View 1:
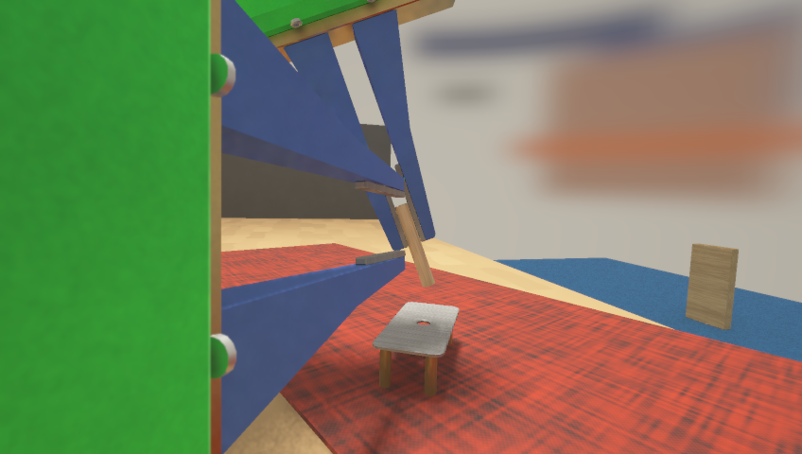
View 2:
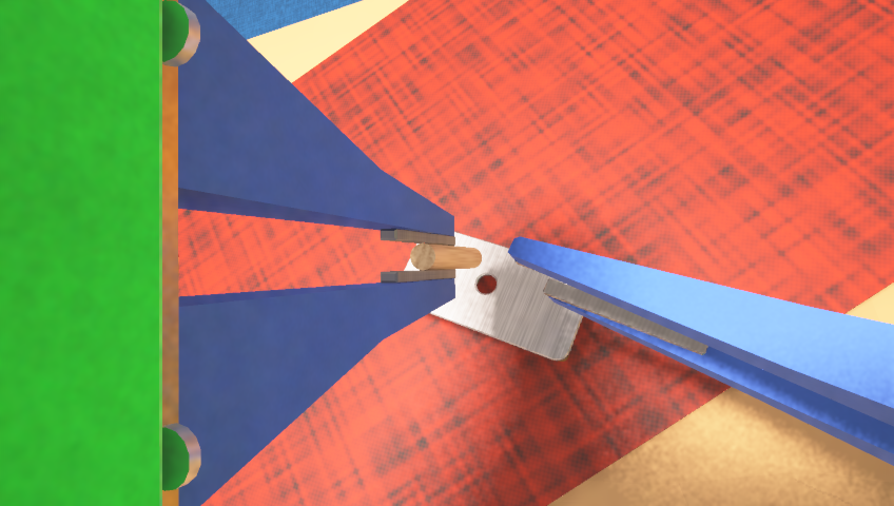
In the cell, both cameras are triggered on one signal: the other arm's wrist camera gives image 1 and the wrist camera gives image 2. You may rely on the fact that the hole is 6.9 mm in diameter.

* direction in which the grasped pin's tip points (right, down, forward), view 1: [0.33, 0.94, 0.09]
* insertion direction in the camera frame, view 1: [-0.03, 1.00, 0.08]
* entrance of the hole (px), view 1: (423, 322)
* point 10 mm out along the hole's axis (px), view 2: (478, 273)
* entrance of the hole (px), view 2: (486, 283)

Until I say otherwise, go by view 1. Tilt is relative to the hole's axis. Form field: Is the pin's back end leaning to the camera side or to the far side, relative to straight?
The back end leans 2.5° to the camera side.

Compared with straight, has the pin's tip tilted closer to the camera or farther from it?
Farther from the camera.

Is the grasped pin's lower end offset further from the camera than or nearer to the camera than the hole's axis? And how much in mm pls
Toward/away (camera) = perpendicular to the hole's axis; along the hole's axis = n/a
0.2 mm further

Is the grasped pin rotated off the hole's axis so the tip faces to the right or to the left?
right

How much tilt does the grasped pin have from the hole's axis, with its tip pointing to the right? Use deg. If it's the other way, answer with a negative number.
+20.8

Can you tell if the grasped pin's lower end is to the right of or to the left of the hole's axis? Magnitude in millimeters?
1.9 mm right
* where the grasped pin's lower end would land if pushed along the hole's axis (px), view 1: (427, 322)
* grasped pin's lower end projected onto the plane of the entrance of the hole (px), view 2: (486, 278)
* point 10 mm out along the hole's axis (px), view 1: (424, 302)
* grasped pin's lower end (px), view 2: (471, 257)
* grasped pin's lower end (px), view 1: (428, 284)
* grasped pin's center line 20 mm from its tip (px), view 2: (451, 257)
